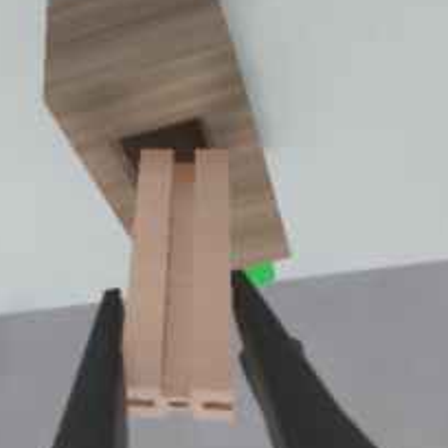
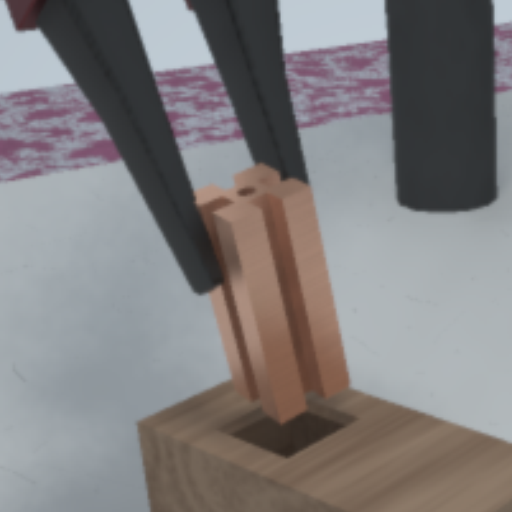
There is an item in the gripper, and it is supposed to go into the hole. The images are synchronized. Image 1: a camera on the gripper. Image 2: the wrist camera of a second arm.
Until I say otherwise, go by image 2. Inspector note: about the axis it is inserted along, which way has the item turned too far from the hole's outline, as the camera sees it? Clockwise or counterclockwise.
clockwise
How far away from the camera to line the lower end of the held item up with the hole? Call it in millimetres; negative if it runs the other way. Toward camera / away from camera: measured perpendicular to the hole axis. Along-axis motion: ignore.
-3.7
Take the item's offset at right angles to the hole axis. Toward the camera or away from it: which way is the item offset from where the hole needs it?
Away
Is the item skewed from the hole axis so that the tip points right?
yes
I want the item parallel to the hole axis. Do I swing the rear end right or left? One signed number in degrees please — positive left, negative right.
-6.6
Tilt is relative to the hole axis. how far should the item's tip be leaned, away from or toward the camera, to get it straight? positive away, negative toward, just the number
-9.0°
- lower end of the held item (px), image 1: (186, 174)
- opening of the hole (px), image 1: (169, 159)
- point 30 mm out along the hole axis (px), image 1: (186, 262)
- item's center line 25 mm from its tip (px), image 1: (183, 270)
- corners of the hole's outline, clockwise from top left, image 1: (118, 145), (198, 121), (217, 171), (143, 192)
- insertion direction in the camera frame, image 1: [-0.11, -0.69, 0.72]
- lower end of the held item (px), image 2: (292, 388)
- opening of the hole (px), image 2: (288, 423)
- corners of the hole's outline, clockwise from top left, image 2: (226, 428), (289, 397), (349, 419), (287, 452)
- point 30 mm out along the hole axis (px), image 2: (277, 305)
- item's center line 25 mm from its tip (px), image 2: (271, 298)
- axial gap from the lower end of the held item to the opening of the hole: 7.5 mm
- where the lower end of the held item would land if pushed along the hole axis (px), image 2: (295, 416)
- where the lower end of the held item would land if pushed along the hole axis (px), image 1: (182, 151)
